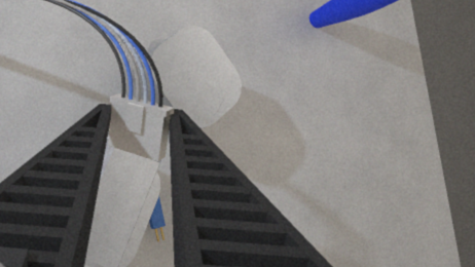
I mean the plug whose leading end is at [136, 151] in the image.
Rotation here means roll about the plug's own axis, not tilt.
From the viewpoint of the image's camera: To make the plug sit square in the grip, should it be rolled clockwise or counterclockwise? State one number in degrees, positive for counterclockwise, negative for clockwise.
28
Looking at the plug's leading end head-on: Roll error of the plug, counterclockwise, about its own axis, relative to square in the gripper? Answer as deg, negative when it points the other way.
28
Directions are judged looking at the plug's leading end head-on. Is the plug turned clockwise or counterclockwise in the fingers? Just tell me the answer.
counterclockwise
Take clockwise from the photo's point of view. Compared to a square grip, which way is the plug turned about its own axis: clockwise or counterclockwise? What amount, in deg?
28 deg clockwise
